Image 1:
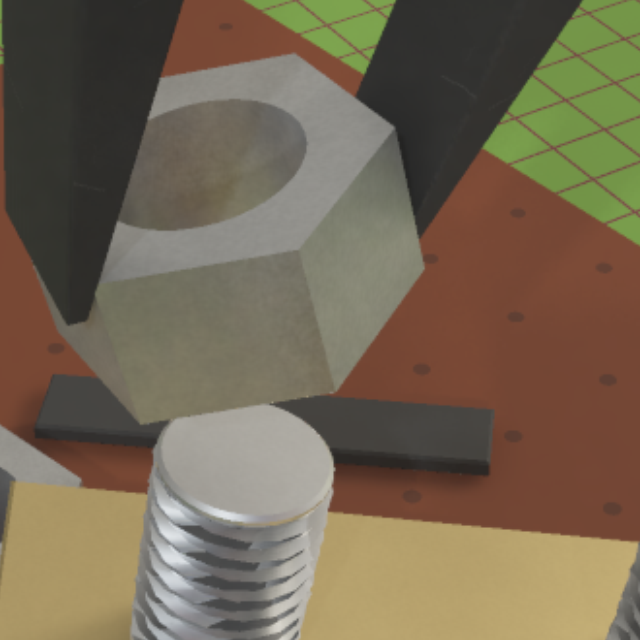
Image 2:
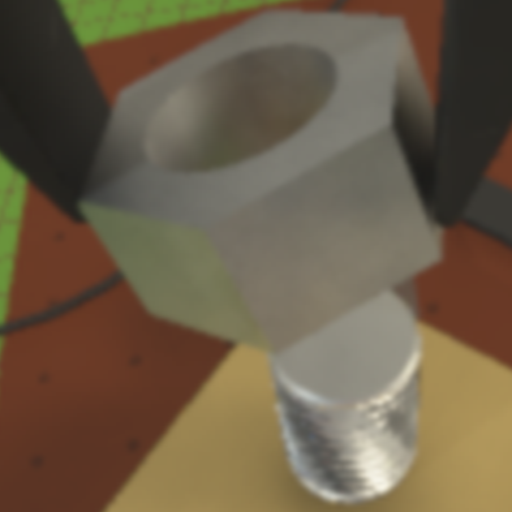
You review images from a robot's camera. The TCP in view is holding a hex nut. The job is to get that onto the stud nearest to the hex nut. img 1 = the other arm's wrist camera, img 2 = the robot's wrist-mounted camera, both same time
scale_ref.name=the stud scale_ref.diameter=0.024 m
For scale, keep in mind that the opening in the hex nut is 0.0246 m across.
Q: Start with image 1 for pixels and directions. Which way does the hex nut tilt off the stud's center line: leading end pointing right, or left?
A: Right
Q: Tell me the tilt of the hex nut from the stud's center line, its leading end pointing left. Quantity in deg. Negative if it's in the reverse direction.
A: -20.0
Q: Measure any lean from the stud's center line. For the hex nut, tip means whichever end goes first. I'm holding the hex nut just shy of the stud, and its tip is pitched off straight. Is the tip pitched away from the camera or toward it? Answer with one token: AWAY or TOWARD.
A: AWAY
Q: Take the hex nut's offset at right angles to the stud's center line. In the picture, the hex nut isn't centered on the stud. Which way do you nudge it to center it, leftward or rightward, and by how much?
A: Rightward, 4 mm
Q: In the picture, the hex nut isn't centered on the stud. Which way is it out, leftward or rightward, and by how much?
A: Leftward, 4 mm
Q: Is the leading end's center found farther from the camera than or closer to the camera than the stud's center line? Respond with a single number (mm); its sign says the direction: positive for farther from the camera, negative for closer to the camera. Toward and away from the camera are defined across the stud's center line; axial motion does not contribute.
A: -3
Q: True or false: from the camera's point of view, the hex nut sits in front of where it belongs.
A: True
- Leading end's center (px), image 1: (239, 302)
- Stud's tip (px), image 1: (246, 455)
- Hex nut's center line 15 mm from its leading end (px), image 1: (210, 201)
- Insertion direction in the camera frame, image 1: [-0.16, 0.75, 0.64]
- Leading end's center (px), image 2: (299, 227)
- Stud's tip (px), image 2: (344, 337)
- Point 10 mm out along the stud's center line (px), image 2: (341, 299)
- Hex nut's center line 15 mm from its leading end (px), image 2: (256, 138)
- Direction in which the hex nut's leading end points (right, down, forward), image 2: [0.29, 0.58, 0.76]
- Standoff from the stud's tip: 26 mm
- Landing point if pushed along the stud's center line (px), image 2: (311, 336)
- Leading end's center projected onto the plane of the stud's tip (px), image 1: (213, 465)
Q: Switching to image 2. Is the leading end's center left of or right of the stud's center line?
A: Left
